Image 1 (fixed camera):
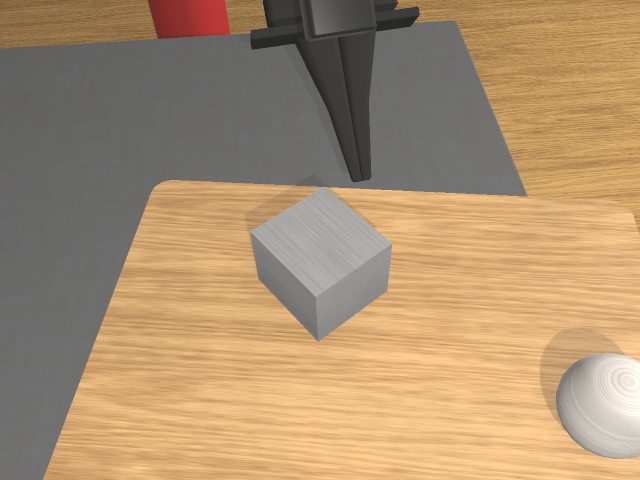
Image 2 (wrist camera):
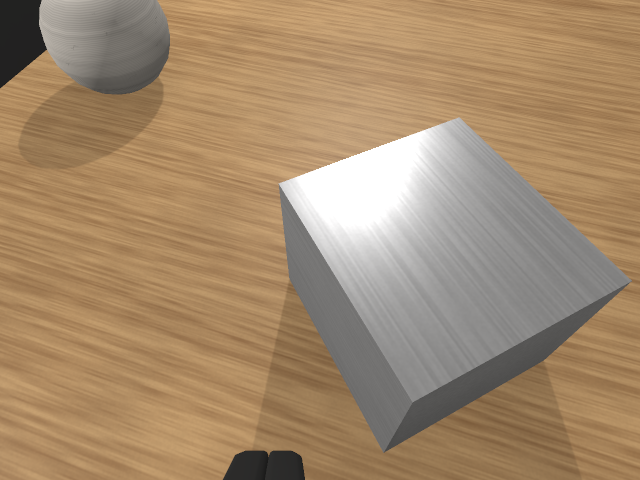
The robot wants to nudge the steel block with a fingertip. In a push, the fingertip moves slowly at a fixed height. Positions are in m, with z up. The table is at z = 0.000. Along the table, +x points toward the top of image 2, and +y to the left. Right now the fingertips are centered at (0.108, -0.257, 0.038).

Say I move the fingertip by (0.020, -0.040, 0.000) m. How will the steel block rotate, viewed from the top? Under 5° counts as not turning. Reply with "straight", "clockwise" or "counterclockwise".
counterclockwise

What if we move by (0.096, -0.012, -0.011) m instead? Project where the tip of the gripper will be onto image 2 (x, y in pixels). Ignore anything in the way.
(325, 150)

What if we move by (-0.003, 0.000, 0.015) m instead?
(258, 460)
